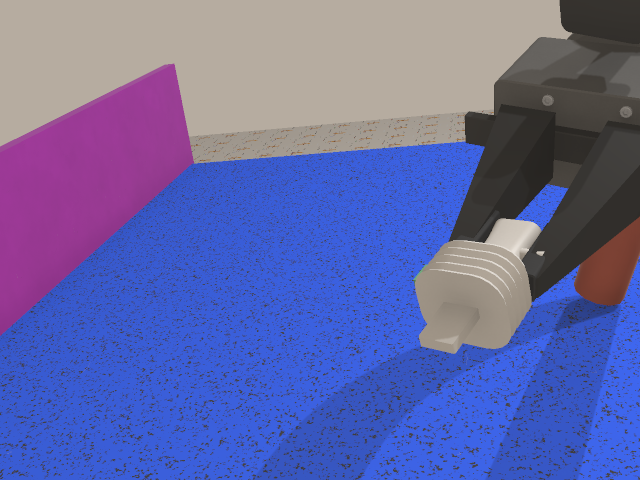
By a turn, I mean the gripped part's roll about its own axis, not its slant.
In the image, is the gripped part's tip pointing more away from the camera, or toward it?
toward
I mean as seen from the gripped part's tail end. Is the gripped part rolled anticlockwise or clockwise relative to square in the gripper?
clockwise
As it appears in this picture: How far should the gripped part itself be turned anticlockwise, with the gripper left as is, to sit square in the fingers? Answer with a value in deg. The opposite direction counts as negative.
-8
